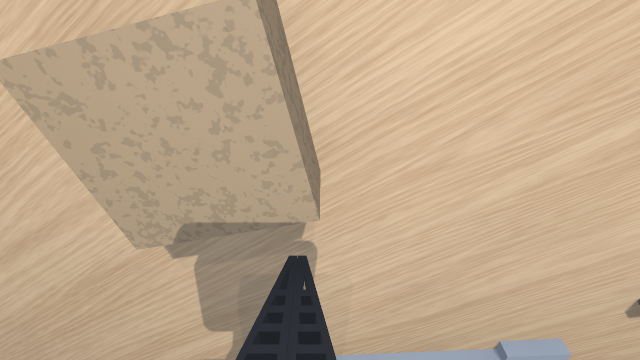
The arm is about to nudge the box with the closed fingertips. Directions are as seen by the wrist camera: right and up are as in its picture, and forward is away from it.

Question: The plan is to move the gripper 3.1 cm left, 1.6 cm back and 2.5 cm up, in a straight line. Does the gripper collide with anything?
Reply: Yes

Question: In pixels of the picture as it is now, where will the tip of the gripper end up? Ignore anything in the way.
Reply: [206, 204]

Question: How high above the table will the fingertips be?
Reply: 2.3 cm

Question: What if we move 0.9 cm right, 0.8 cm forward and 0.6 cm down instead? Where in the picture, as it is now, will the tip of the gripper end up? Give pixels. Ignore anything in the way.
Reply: [319, 271]
